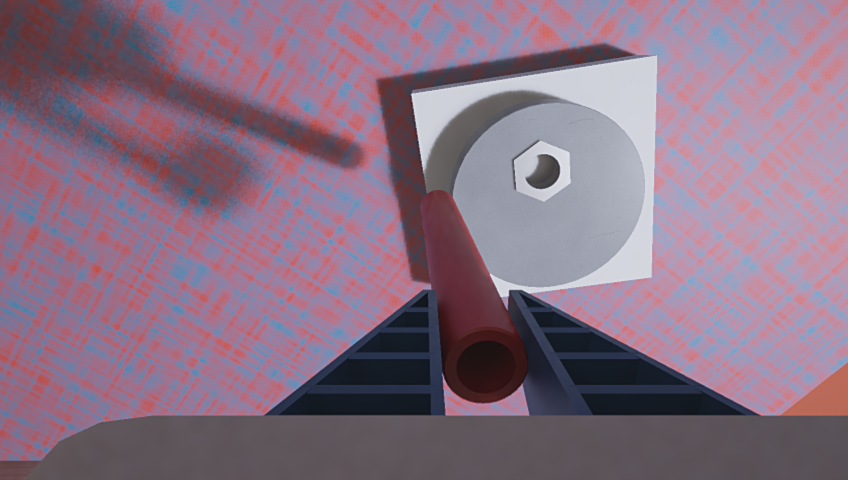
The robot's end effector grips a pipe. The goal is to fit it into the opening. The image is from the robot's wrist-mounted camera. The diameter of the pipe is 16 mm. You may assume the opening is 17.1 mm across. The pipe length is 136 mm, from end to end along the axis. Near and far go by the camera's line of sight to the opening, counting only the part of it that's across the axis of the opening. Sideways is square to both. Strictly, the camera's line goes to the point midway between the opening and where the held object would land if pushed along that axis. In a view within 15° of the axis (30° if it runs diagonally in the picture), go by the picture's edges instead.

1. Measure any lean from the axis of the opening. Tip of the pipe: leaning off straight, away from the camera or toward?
Away
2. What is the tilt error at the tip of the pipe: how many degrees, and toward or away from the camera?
4° away from the camera
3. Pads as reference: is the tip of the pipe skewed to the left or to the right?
Left
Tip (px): [438, 207]
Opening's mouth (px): [542, 171]
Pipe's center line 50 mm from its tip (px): [447, 237]
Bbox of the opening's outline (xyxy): [524, 153, 560, 189]
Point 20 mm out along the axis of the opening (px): [552, 182]
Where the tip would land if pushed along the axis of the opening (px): [437, 198]
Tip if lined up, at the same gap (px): [549, 179]
